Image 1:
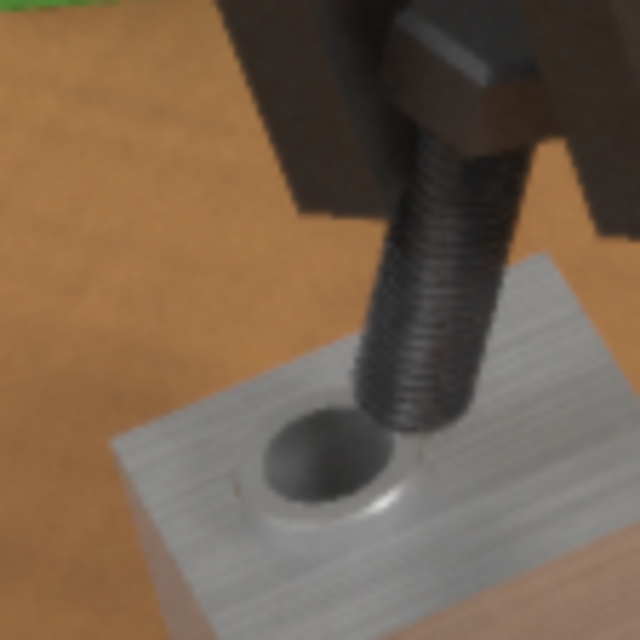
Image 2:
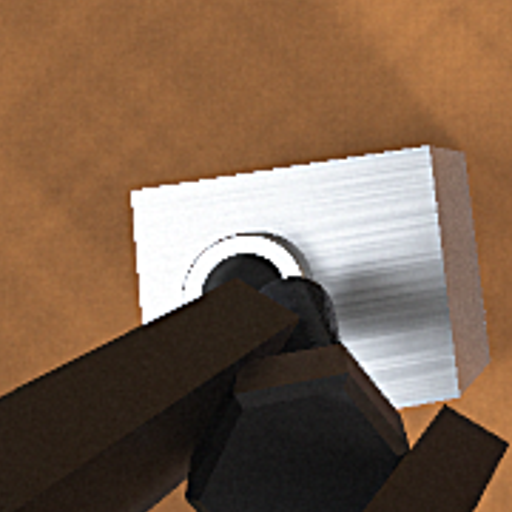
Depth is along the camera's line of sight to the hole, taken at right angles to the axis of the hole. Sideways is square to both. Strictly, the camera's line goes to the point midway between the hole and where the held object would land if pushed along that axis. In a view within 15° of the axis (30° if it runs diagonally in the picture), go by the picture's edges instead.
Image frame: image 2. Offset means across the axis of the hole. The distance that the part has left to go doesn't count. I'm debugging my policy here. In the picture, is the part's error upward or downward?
Downward
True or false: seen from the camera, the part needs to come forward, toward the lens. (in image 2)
False
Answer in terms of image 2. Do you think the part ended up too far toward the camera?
Yes
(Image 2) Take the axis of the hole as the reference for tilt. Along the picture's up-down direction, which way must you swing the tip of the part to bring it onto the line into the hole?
Downward
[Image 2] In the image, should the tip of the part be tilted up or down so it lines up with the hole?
down
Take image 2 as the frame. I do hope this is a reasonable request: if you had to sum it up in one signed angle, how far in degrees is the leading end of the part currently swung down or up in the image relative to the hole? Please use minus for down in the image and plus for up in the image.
+15°
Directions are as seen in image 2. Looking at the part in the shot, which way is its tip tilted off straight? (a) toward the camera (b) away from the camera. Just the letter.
b
